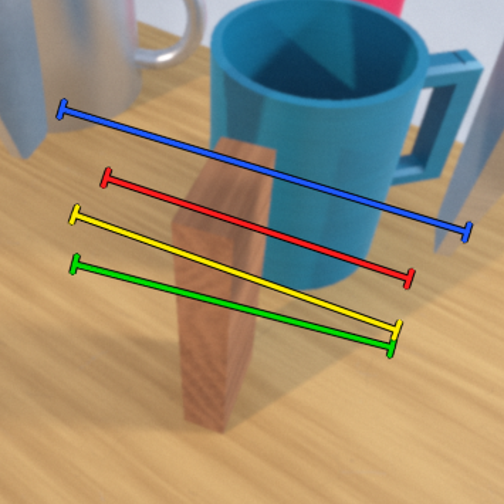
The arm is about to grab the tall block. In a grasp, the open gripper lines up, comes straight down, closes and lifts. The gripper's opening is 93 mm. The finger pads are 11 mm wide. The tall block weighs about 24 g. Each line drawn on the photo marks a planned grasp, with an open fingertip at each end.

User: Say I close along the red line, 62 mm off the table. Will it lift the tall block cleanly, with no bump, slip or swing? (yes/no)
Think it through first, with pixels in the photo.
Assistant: Open fingertips: (106, 177) and (409, 278)
Way in: clear.
The fingers overlap it by 33 mm from their tips.
Width at the pads: 13 mm
Once gripped, the pads press on it head-on.
Weight: about 24 g
Center of mass: (222, 308), 15 mm horizontally from the middle of where it's gripped
The pads can hold that.
Answer: yes
